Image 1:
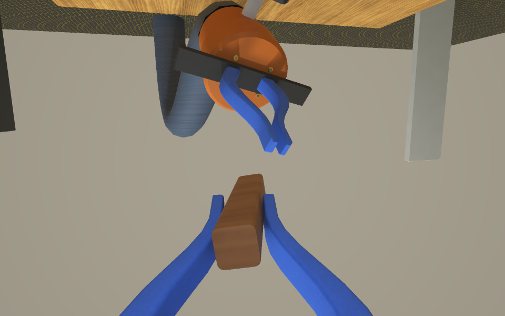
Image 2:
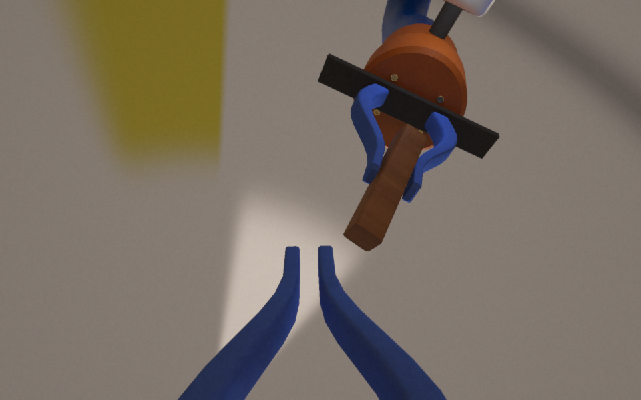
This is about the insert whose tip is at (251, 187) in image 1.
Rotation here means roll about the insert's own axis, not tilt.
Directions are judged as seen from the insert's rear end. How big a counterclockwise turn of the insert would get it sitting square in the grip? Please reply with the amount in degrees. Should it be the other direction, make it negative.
-9
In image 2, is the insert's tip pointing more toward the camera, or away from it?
toward
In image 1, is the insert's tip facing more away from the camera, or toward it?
away
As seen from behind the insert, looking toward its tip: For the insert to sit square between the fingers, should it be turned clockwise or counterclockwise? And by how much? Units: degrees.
clockwise, 9 degrees
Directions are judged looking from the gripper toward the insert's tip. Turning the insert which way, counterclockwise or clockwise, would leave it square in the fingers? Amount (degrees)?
clockwise, 9 degrees
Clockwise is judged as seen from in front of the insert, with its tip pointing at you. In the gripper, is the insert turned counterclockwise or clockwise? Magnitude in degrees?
clockwise, 9 degrees
